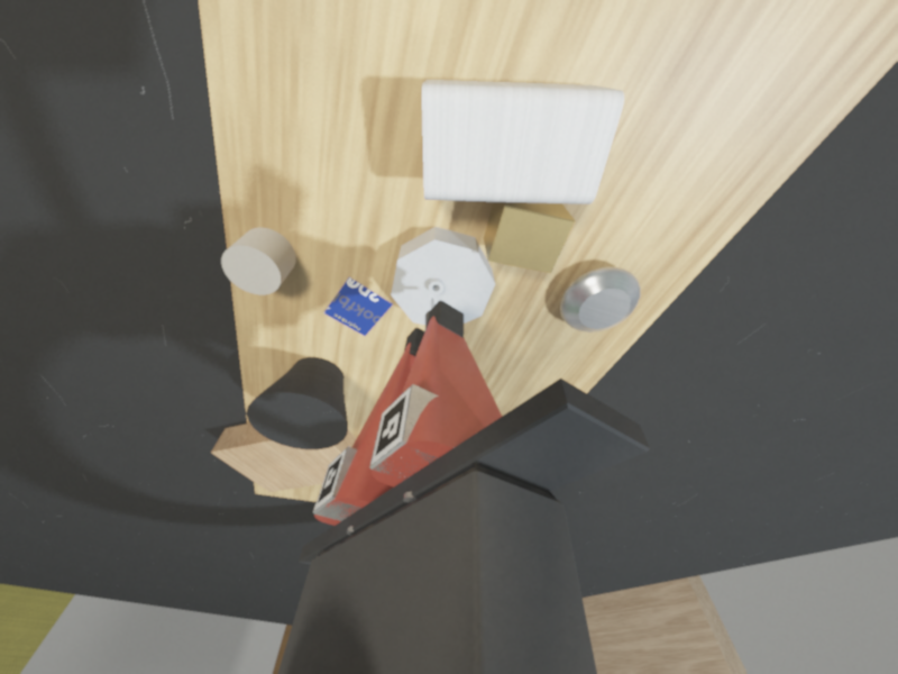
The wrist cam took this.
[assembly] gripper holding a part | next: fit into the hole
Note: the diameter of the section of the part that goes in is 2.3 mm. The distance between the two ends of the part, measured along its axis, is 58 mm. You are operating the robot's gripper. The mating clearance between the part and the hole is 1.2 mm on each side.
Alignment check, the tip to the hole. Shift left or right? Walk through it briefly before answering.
Tip at (432, 297), hole at (436, 288)
Gap along the axis ≈ 6.3 mm
Pushed straight in, it lands at (432, 291)
Its miss has a component of 3.2 px left
Scale that way ≈ 1.78 px/mm
Offset = 3.2 / 1.78 = 1.8 mm
=> Right
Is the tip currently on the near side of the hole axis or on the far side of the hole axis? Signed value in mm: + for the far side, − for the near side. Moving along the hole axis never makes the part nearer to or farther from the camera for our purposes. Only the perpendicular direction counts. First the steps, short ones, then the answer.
Tip at (432, 297), hole at (436, 288)
Gap along the axis ≈ 6.3 mm
Pushed straight in, it lands at (432, 291)
Its miss has a component of 3.5 px to the far side
Scale that way ≈ 1.52 px/mm
Offset = 3.5 / 1.52 = 2.3 mm
=> +2.3
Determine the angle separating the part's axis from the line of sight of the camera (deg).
30
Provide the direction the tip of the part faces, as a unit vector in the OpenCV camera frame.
[-0.07, -0.60, 0.80]
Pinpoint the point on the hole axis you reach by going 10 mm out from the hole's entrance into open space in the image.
(435, 298)
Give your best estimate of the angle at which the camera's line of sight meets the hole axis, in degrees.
32
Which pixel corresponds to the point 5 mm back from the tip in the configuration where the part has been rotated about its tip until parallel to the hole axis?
(431, 302)
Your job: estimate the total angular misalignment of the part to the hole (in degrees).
5
